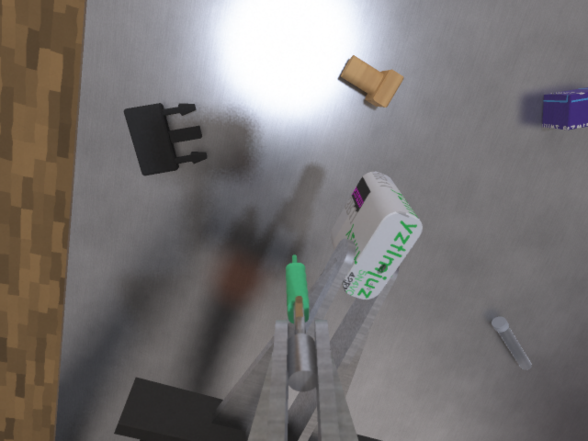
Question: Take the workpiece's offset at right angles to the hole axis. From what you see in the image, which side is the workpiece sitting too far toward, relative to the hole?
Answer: The left
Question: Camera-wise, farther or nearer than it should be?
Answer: Nearer
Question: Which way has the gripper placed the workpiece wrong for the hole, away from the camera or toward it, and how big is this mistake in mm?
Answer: Toward the camera, 11.9 mm.
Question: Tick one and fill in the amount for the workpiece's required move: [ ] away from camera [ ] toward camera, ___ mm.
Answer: Away from camera, 11.9 mm
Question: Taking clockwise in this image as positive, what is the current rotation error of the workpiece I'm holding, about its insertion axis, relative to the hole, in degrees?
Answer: -26°
